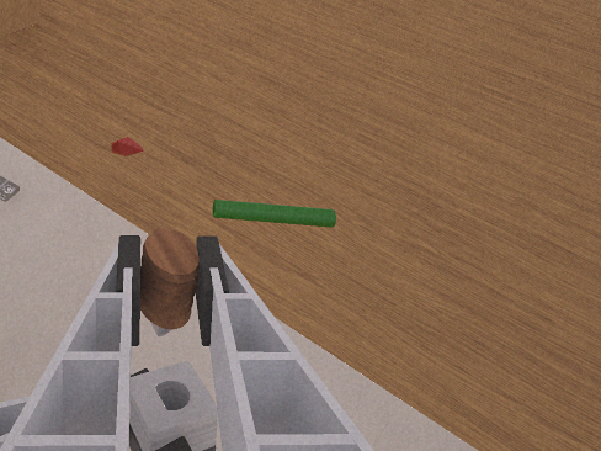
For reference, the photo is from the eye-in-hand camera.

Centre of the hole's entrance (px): (171, 394)
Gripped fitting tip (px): (159, 329)
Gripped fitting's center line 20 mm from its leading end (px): (166, 282)
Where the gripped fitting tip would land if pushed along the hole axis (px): (157, 375)
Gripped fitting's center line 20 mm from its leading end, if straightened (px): (160, 273)
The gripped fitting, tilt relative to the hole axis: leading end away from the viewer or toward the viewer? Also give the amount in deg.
Away, 11°
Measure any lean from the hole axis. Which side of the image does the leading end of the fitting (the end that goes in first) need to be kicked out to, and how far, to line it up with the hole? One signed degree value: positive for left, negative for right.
-6°
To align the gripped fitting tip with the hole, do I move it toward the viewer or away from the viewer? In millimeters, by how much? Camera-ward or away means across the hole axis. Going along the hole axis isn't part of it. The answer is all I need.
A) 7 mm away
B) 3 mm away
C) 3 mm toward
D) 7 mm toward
D
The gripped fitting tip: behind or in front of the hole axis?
Behind
